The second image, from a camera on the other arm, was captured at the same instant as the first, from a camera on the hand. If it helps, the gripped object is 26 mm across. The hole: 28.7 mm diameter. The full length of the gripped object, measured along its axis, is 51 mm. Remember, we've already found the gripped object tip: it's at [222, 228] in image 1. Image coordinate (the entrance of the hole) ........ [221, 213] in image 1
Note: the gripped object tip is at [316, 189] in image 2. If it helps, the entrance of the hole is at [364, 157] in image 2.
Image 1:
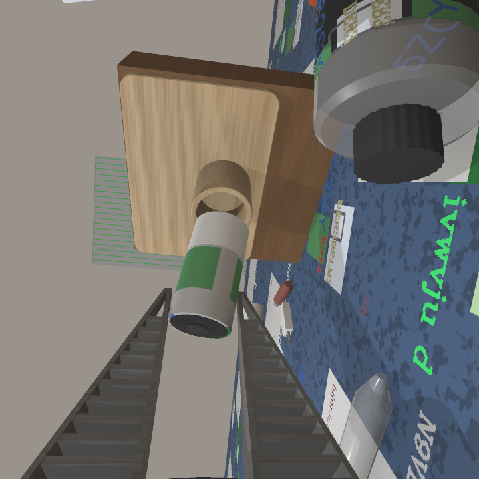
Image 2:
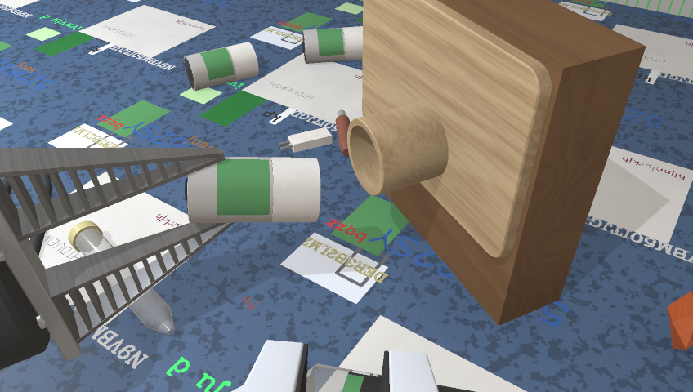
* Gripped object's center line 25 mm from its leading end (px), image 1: [211, 273]
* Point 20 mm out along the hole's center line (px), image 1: [220, 236]
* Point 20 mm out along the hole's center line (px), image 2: [322, 170]
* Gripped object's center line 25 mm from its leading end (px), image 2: [254, 189]
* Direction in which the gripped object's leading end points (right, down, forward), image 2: [0.98, 0.00, 0.19]
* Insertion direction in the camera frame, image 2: [0.90, -0.28, 0.32]
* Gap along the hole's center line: 27.4 mm
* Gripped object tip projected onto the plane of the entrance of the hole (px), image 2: [376, 171]
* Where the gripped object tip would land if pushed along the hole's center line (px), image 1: [223, 197]

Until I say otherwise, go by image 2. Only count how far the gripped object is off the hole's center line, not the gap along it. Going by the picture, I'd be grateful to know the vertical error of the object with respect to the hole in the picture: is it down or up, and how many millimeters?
Down, 7.2 mm

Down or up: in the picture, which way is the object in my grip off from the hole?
down

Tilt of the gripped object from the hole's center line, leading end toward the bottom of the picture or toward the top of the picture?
Down

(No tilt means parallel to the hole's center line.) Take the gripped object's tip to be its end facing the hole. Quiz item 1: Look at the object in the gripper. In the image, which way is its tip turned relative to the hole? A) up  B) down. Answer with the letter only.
B

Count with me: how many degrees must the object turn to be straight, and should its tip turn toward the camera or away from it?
8 degrees, away from the camera.

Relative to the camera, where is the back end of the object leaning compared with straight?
Away from the camera

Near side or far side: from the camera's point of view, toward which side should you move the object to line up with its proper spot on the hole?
Far side

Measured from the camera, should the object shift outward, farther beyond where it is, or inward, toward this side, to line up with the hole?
Outward

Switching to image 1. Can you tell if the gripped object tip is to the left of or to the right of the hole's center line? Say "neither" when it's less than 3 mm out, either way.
neither
